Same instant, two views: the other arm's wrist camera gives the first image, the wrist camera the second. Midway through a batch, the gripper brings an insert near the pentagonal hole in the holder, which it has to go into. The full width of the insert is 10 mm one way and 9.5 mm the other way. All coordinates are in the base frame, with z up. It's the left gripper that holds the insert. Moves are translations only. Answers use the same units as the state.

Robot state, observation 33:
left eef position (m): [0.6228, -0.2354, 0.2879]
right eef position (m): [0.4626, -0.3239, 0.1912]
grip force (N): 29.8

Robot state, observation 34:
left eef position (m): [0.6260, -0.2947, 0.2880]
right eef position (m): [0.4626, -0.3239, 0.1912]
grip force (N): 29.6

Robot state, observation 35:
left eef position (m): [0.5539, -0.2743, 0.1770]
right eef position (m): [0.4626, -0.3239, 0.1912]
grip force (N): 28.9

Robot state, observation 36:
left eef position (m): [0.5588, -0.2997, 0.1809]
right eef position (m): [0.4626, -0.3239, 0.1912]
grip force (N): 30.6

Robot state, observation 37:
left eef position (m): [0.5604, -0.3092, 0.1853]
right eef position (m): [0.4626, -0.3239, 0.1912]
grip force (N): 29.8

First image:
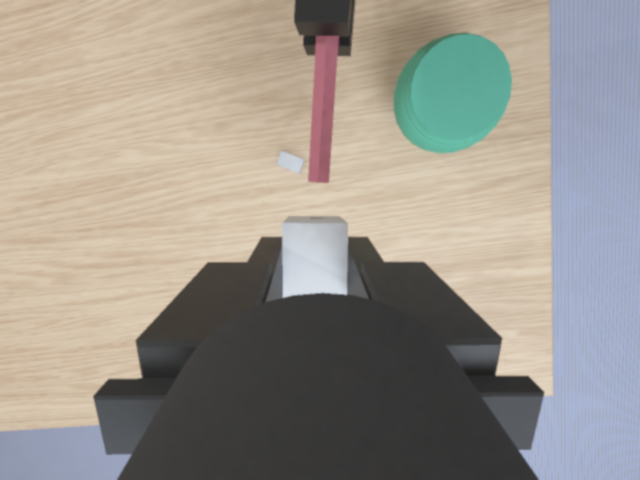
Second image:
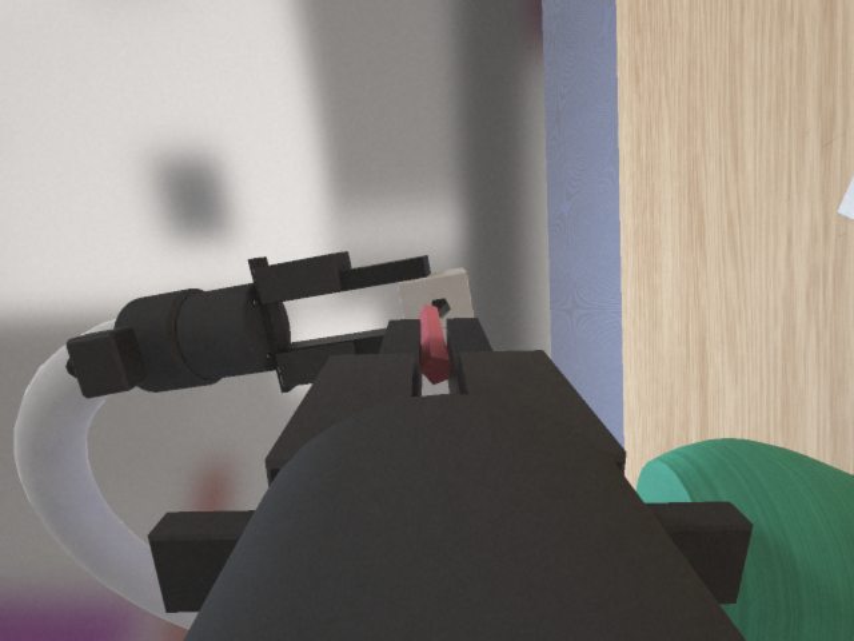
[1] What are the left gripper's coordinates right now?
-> [0.5604, -0.3092, 0.1853]
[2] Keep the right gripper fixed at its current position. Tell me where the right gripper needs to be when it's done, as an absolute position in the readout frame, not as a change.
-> [0.4626, -0.3239, 0.1912]
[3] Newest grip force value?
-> 29.8 N
